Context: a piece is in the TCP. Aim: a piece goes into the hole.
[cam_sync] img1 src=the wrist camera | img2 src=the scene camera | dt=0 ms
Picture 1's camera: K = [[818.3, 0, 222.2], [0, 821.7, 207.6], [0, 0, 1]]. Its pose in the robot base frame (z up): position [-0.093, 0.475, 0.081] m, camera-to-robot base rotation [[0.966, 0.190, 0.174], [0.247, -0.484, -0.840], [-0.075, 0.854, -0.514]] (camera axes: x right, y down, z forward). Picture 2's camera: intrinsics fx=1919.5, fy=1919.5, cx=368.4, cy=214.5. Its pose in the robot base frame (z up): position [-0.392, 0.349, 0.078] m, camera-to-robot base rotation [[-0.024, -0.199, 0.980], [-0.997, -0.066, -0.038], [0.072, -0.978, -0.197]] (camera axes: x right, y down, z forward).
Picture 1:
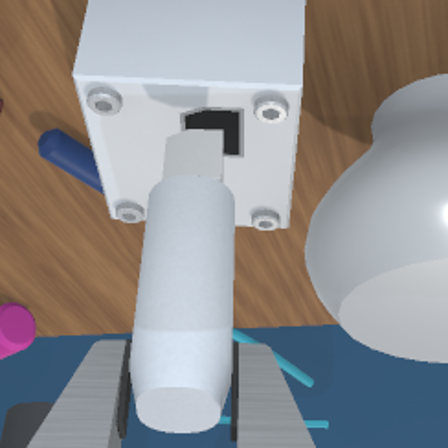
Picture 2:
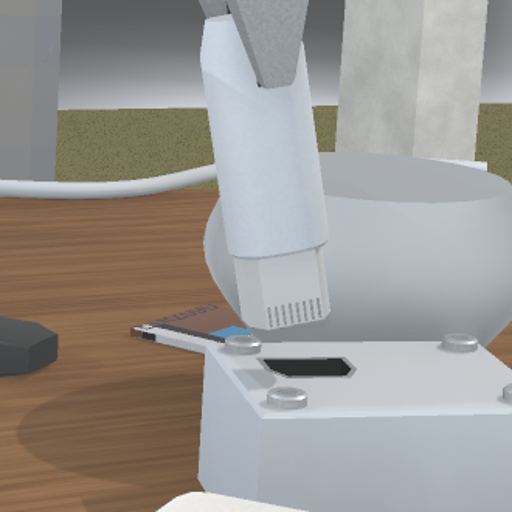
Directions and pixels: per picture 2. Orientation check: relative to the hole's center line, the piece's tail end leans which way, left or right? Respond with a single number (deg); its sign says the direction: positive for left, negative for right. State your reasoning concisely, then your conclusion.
Tip at (289, 319)
30 mm back along its center line: (265, 147)
If it were straight, that would be at (300, 146)
The difference has a component of 35.3 px left
At about 5.95 px/mm, that's 35.3 / 5.95 = 5.9 mm
Its tail end leans asin(5.9 / 30) = 11° that way, so its tip points right
So: 11
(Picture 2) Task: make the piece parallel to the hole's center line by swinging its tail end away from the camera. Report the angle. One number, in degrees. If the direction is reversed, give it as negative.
0
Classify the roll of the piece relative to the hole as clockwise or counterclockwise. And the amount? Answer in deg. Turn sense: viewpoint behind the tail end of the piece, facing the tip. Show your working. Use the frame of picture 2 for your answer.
Across its tip, its midline runs from (248, 327) to (329, 311)
Matched to the hole, that would run from (248, 327) to (328, 311)
So it's rolled about 1° clockwise
So: 1° clockwise
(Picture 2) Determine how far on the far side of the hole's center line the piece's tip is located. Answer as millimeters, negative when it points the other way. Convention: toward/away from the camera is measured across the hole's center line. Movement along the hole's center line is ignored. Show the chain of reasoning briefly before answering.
Picture 2: tip at (289, 319), hole at (309, 367)
Picture 1: tip at (195, 156), hole at (212, 132)
Let g be the gap along the axis, d the offset away from picture 2's camera, and s the offset to the right in picture 2
s ≈ -4.2 mm
In picture 2 it looks 8.0 mm out along the axis: 0.96 g + 0.28 d = 8.0
In picture 1 it looks -2.8 mm across the axis (right is positive): 0.98 d - 0.19 s = -2.8
Solving: g = 9.4 mm, d = -3.7 mm
So: -3.7
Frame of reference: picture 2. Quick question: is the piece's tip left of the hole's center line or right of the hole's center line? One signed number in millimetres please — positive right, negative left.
-4.2
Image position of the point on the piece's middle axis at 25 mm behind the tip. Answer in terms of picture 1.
(188, 261)
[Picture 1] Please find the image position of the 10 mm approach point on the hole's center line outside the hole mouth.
(208, 174)
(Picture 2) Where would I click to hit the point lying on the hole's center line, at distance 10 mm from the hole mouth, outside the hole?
(313, 312)
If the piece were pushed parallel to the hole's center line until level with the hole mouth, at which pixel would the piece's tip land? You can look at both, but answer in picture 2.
(285, 371)
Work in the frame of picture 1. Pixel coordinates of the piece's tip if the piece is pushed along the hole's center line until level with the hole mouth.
(199, 116)
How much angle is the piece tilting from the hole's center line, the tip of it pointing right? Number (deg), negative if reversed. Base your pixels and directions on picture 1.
-2
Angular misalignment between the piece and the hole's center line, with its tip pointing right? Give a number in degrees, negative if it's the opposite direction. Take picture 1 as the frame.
-2
